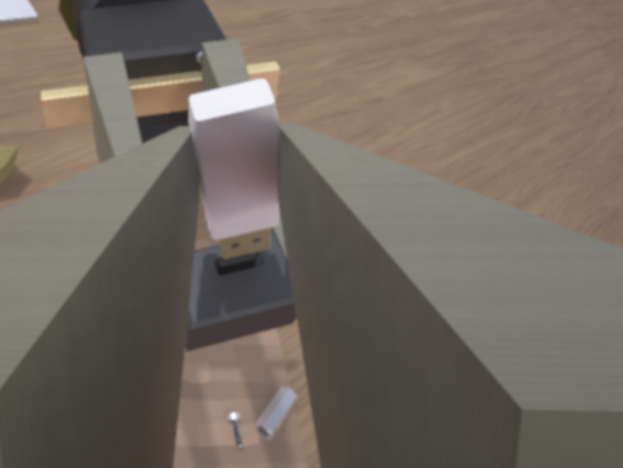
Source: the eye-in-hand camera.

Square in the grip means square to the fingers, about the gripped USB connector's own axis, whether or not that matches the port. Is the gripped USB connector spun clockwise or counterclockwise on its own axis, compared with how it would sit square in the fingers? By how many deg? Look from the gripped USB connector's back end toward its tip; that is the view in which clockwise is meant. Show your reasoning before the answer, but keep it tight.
Across its tip, its midline runs from (220, 252) to (268, 241)
Square in the fingers, that would run from (220, 247) to (269, 245)
So it's rolled about 13° counterclockwise
So: Counterclockwise, 13 deg

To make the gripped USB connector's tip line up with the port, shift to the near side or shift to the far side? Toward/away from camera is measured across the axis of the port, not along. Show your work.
Tip at (244, 246), port at (239, 261)
Gap along the axis ≈ 5.0 mm
Pushed straight in, it lands at (241, 256)
Its miss has a component of 5.9 px to the far side
Scale that way ≈ 3.52 px/mm
Offset = 5.9 / 3.52 = 1.7 mm
So: Near side

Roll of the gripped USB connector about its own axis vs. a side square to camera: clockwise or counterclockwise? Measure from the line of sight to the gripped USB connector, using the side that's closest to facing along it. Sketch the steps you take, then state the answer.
Across its tip, its midline runs from (220, 252) to (268, 241)
Square to the camera, that would run from (220, 248) to (268, 244)
So it's rolled about 10° counterclockwise
So: Counterclockwise

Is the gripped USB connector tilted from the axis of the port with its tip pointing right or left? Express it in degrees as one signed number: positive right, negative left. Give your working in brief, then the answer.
Tip at (244, 246)
50 mm back along its center line: (232, 110)
If it were straight, that would be at (280, 110)
The difference has a component of 46.3 px left
At about 5.59 px/mm, that's 46.3 / 5.59 = 8.3 mm
Its back end leans asin(8.3 / 50) = 10° that way, so its tip points right
So: 10

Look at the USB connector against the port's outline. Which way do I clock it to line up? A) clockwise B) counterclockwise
B

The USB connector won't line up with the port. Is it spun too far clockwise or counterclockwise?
It's spun 5° too far clockwise.
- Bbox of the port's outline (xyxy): [212, 247, 266, 276]
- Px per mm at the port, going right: 4.0
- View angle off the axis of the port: 29 deg
